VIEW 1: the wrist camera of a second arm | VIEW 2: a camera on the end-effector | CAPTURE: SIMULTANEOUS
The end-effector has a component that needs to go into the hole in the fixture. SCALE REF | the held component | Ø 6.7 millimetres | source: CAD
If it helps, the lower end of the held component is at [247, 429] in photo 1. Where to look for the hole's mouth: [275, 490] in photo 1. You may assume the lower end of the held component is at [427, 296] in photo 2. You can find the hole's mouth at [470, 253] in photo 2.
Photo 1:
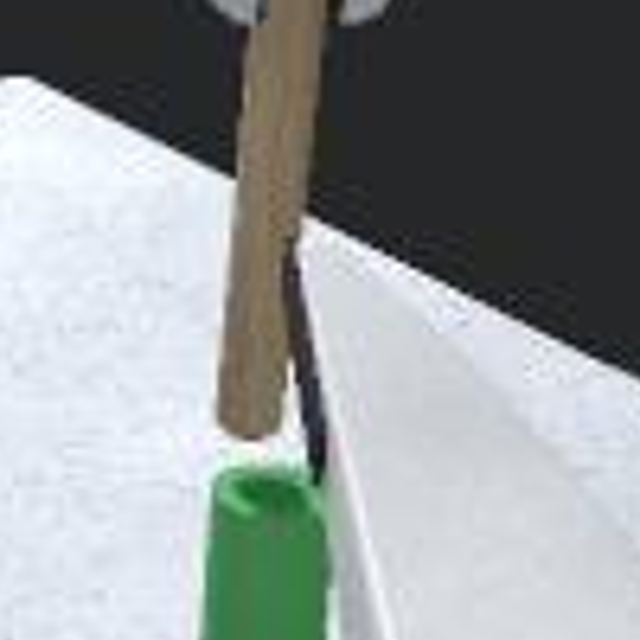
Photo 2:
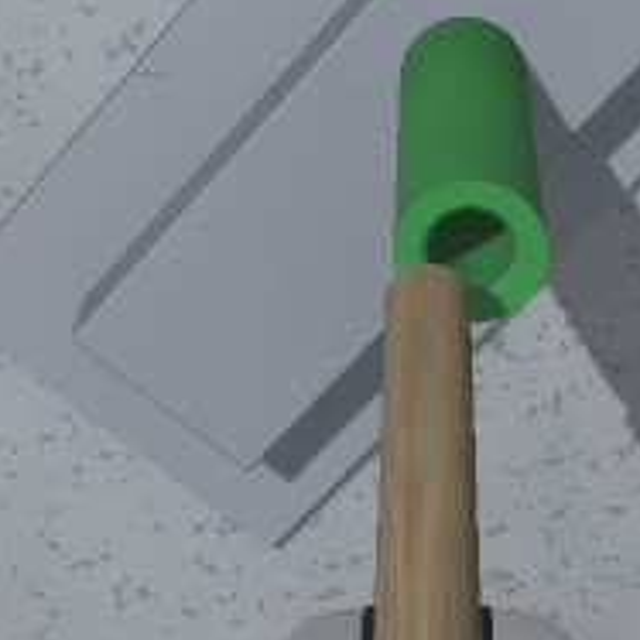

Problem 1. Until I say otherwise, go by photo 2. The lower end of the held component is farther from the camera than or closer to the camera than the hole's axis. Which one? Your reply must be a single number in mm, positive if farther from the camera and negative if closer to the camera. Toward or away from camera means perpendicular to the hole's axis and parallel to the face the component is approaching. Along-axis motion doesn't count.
1
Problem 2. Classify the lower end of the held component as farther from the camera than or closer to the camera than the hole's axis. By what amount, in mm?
1 mm farther
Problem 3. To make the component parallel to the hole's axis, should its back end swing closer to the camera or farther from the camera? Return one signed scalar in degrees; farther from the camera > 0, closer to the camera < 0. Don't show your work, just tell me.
-3.2
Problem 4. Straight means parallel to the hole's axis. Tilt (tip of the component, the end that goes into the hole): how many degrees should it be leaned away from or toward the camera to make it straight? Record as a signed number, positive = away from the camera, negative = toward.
3.2°
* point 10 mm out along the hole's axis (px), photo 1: [282, 397]
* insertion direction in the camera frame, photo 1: [-0.05, 0.96, 0.27]
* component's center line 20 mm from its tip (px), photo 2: [427, 427]
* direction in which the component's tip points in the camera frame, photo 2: [0.00, -0.54, 0.84]
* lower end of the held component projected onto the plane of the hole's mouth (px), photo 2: [427, 260]
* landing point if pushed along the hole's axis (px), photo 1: [242, 494]
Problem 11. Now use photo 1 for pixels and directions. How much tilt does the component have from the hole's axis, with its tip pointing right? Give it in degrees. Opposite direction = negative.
-1.0
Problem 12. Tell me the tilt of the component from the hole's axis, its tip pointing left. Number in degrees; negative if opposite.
1.0
